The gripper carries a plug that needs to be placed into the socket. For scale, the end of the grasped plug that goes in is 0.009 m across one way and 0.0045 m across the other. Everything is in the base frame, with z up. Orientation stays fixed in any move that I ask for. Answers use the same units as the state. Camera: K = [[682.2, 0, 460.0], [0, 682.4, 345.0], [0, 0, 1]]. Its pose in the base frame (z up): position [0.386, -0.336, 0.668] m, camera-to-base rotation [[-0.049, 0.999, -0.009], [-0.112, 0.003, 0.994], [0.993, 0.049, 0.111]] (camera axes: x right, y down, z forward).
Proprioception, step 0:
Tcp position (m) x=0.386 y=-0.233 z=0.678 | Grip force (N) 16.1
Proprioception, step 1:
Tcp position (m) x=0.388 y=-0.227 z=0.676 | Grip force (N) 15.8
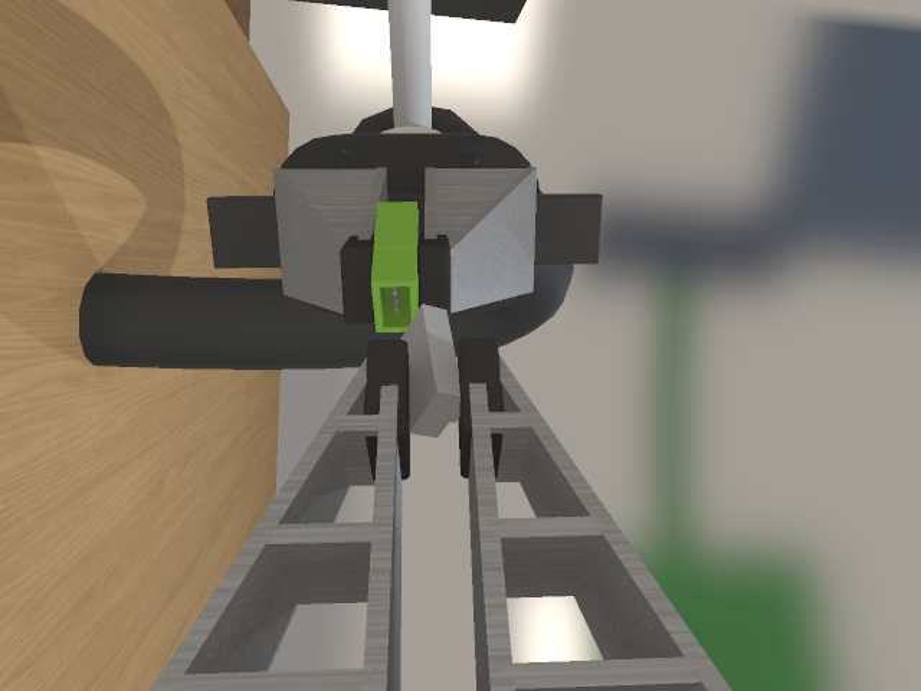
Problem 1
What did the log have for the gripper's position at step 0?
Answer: x=0.386 y=-0.233 z=0.678

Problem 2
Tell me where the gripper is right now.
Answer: x=0.388 y=-0.227 z=0.676
